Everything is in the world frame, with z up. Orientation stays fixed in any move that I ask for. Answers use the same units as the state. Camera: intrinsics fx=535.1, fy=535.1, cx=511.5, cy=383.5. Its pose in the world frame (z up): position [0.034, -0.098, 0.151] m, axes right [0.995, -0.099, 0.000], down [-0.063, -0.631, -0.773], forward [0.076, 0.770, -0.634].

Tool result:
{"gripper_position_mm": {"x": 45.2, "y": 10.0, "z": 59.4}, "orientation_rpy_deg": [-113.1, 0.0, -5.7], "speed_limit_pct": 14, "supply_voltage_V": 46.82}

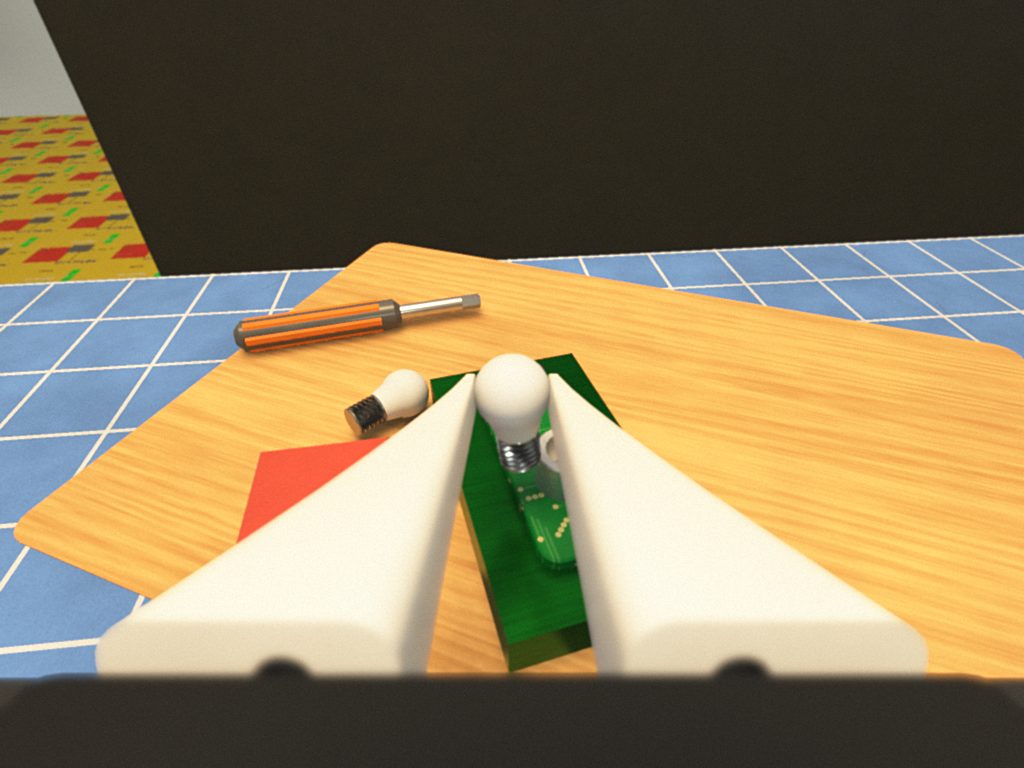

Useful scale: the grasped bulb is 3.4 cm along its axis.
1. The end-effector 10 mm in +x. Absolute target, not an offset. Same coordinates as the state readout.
{"x": 55.2, "y": 10.0, "z": 59.4}
